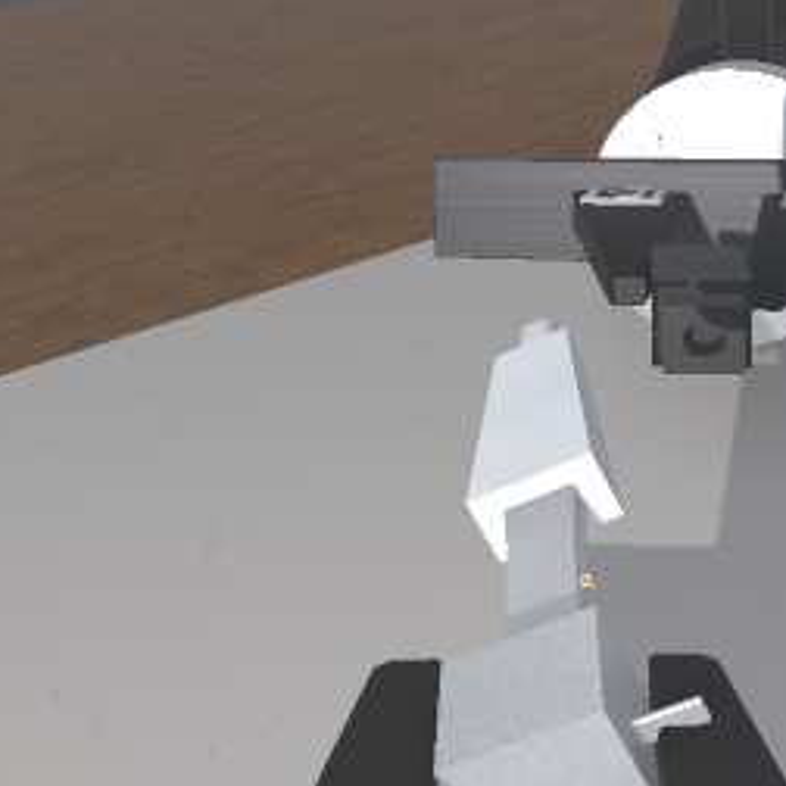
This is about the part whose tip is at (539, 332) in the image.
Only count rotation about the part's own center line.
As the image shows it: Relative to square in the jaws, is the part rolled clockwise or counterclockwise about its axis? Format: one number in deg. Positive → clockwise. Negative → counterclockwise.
-24
